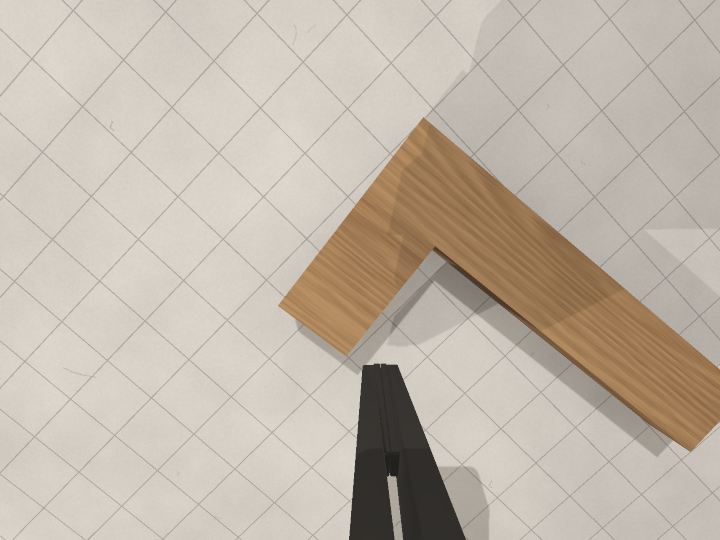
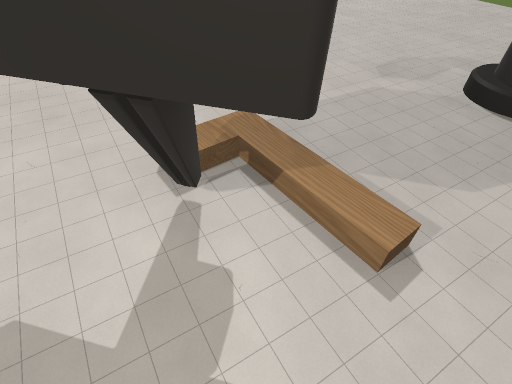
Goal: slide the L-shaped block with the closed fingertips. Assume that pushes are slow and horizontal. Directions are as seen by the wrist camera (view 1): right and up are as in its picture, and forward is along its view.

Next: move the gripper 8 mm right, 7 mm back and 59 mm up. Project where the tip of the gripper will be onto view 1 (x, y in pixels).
(405, 206)

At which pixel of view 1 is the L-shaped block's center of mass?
(505, 287)

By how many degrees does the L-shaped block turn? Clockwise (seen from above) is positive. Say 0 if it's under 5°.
24

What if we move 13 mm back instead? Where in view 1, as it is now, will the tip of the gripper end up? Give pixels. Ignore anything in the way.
(381, 385)
